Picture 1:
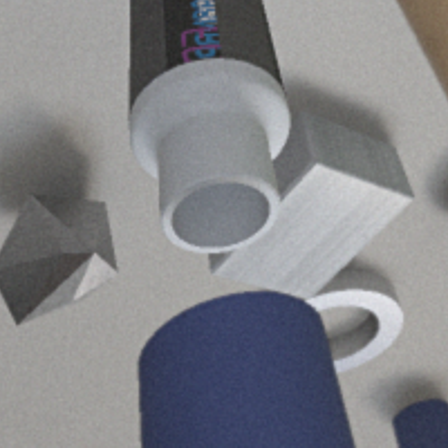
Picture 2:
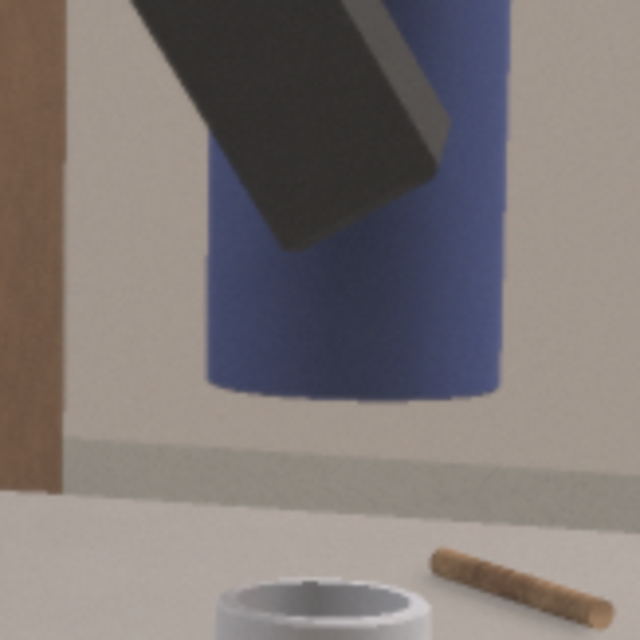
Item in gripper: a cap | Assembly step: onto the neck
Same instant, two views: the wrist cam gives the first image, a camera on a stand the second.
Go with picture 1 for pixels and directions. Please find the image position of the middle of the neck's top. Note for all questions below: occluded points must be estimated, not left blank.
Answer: [221, 216]

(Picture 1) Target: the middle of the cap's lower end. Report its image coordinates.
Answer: [233, 348]

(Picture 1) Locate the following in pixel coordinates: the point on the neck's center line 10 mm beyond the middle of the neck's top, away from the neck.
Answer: [229, 282]

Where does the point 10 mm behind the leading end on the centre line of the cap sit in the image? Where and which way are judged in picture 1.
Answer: [246, 437]

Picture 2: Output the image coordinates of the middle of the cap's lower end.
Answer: [353, 385]

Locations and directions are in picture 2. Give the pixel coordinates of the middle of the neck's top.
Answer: [323, 599]

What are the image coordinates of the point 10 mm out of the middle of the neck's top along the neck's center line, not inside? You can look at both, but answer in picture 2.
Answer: [326, 476]

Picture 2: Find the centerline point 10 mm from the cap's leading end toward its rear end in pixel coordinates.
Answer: [355, 256]

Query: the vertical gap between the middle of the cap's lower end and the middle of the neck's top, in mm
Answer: 17.4 mm

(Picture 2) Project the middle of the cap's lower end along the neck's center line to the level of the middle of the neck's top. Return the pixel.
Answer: [347, 601]

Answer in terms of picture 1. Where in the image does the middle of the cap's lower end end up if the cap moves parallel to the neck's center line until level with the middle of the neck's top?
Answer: [219, 225]

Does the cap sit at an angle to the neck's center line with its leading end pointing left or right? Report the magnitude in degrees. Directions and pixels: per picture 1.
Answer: left, 1.9 degrees

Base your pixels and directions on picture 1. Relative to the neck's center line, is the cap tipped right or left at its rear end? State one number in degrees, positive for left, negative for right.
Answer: -1.9

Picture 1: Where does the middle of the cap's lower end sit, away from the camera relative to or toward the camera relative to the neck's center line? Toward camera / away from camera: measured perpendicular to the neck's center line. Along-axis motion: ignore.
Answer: away

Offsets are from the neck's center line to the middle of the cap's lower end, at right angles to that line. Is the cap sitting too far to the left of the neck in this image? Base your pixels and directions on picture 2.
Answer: No

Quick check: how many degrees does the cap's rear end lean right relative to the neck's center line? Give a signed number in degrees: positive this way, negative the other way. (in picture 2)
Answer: -0.5
